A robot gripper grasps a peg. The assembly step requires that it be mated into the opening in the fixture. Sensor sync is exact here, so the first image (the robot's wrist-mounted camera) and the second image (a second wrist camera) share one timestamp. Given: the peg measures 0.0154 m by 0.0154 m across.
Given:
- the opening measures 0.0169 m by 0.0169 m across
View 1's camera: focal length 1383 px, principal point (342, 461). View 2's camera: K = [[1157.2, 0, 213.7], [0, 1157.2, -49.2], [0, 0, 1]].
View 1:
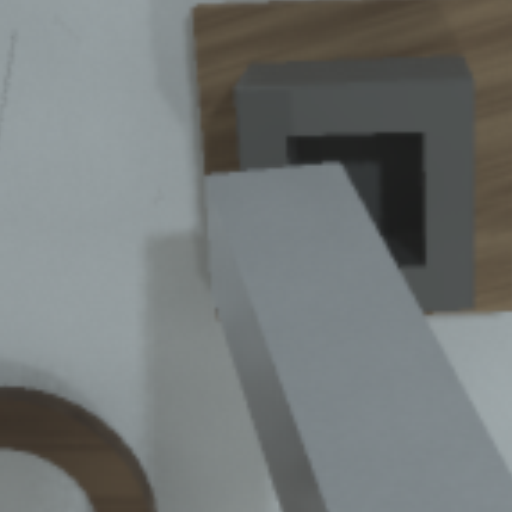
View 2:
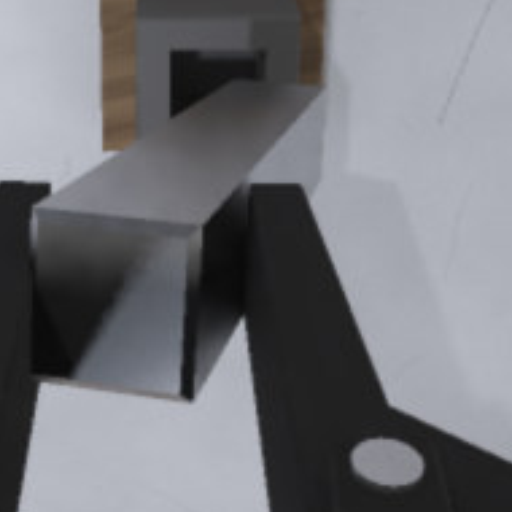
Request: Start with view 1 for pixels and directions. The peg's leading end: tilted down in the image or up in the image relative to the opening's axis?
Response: Up
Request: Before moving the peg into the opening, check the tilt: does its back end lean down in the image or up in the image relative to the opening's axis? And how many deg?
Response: Down, 14°
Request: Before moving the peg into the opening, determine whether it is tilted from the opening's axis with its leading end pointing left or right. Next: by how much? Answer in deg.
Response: Left, 15°
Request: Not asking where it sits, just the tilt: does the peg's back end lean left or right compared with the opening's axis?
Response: Right
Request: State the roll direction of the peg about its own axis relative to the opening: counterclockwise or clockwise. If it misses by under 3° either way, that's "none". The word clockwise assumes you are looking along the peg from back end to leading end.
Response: none
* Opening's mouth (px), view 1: (357, 202)
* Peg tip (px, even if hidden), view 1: (272, 226)
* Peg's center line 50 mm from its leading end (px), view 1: (384, 487)
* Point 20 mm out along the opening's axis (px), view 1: (354, 242)
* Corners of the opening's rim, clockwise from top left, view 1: (286, 136), (424, 131), (426, 266), (293, 270)
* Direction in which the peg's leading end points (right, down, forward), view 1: [-0.23, -0.59, 0.77]
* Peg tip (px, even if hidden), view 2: (278, 127)
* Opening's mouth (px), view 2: (217, 94)
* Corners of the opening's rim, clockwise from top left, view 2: (170, 50), (266, 49), (264, 138), (169, 139)
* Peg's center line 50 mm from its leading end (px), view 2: (217, 192)
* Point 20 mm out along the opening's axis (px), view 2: (223, 143)
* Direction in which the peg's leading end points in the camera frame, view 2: [0.21, -0.01, 0.98]
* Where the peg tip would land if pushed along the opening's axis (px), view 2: (271, 97)
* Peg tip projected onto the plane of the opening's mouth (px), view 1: (280, 201)
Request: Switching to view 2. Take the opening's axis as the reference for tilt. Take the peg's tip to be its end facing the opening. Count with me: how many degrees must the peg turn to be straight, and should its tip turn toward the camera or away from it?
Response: 17 degrees, toward the camera.
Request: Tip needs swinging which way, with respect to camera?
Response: Toward the camera.
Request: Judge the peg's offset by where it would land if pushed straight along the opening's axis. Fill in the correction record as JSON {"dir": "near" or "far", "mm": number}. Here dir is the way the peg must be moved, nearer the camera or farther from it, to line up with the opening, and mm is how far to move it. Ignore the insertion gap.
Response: {"dir": "near", "mm": 2.2}
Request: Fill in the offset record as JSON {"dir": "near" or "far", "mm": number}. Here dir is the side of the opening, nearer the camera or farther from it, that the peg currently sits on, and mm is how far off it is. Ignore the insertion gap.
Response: {"dir": "far", "mm": 2.2}
